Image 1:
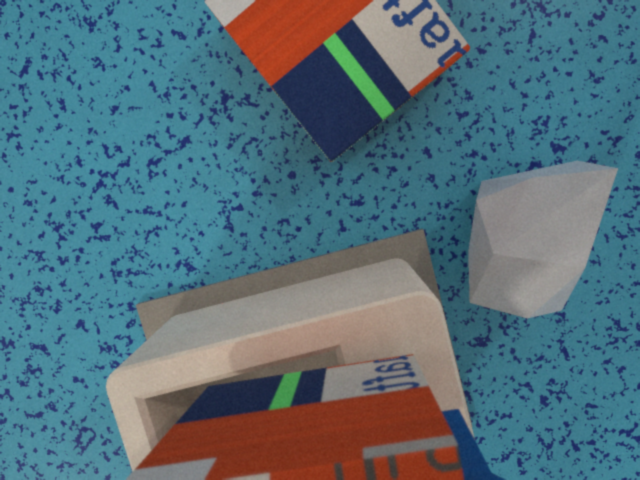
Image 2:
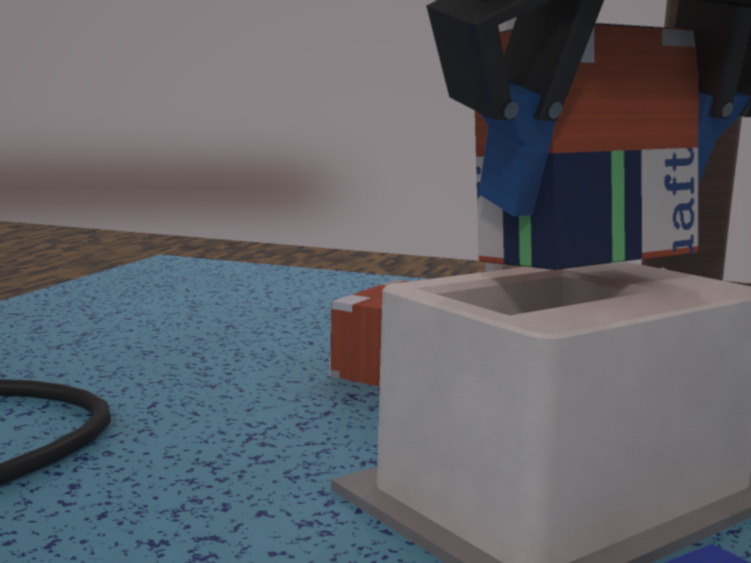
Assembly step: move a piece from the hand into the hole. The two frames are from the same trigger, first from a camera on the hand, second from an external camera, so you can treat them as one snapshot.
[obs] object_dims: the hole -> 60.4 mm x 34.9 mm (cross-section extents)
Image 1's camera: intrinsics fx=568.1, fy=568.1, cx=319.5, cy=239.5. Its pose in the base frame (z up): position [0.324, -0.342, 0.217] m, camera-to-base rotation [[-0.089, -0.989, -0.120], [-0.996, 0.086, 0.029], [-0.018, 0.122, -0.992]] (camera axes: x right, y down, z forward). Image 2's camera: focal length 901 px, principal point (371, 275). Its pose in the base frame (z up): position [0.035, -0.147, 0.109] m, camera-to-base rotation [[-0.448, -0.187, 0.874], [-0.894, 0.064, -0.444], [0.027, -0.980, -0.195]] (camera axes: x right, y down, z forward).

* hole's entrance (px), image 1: (253, 430)
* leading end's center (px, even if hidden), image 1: (319, 427)
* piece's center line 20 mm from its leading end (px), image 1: (315, 455)
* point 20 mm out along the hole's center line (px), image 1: (243, 464)
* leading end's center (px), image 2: (588, 257)
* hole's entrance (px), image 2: (539, 289)
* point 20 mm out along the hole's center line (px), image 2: (543, 223)
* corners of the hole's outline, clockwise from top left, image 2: (424, 288), (563, 270), (650, 289), (509, 313)
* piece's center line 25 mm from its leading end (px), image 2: (587, 176)
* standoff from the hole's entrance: 8.0 mm
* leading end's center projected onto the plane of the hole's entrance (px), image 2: (586, 282)
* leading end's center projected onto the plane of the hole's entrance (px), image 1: (320, 415)
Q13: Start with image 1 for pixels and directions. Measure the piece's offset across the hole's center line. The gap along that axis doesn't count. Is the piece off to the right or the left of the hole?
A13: It's off to the right.
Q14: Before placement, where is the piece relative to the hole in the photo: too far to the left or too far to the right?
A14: It's too far to the right.
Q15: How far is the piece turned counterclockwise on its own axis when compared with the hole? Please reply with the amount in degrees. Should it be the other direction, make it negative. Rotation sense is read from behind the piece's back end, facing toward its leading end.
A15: -5
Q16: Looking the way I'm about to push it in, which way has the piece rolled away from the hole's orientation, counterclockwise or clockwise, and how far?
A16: Clockwise, 5°.
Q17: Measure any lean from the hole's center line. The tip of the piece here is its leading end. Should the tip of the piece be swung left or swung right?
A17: It should be swung left.
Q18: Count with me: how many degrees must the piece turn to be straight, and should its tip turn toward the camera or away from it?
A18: 5 degrees, toward the camera.
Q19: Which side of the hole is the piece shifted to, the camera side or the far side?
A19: The camera side, 8.2 mm.
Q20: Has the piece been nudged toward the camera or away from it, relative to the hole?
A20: Toward it
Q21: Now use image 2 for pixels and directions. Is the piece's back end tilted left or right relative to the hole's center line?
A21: left
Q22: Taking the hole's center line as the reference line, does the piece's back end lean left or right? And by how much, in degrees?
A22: 5° left
